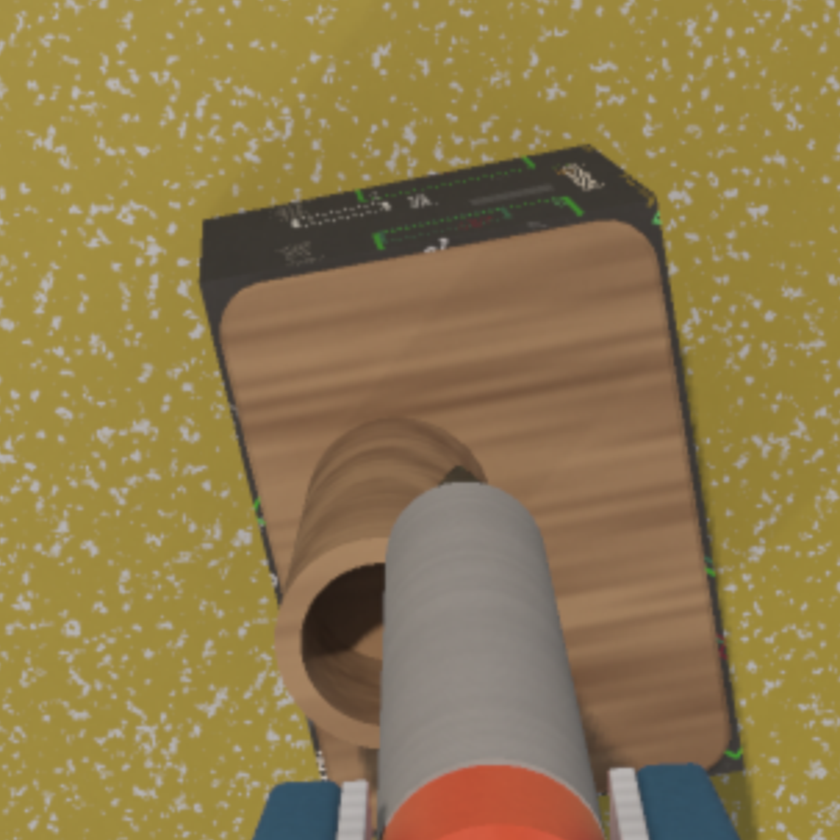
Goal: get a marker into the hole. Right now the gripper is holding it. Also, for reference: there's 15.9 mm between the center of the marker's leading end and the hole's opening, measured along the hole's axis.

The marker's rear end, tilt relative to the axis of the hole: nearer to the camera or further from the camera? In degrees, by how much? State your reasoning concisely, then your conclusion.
If it were straight, the marker would be seen about 15° from end-on
It's seen about 13° from end-on
Its rear end leans 15 - 13 = 2° nearer to the camera, so its leading end points further from the camera
So: nearer, 2 degrees

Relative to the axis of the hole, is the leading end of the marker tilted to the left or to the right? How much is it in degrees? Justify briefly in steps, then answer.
Leading end at (458, 472)
50 mm back along its center line: (470, 614)
If it were straight, that would be at (456, 629)
The difference has a component of 12.8 px to the right
At about 12.2 px/mm, that's 12.8 / 12.2 = 1.0 mm
Its rear end leans asin(1.0 / 50) = 1° that way, so its leading end points to the left
So: left, 1 degree

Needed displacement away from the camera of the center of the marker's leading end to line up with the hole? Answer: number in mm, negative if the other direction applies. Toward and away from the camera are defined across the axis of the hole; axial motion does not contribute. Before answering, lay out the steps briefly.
Leading end at (458, 472), hole at (386, 645)
Gap along the axis ≈ 15.9 mm
Pushed straight in, it lands at (458, 434)
Its miss has a component of 216.6 px nearer to the camera
Scale that way ≈ 8.76 px/mm
Offset = 216.6 / 8.76 = 24.7 mm
So: 24.7
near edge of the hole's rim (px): (391, 563)
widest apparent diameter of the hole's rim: 173 px
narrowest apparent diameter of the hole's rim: 162 px
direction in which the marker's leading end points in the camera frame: [-0.09, -0.42, 0.90]
